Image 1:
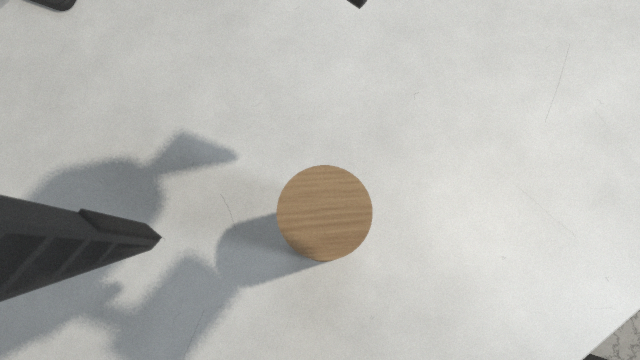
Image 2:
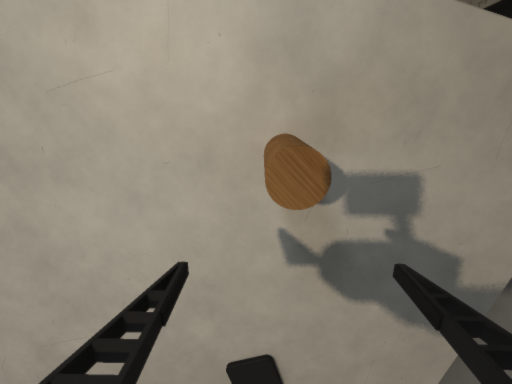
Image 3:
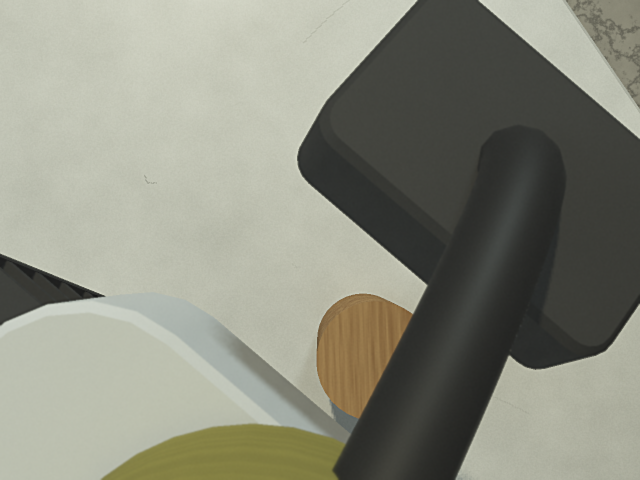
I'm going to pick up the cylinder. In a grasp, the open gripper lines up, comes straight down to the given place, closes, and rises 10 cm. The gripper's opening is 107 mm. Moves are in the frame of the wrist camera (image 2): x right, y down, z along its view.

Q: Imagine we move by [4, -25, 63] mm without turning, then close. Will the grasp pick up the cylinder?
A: No
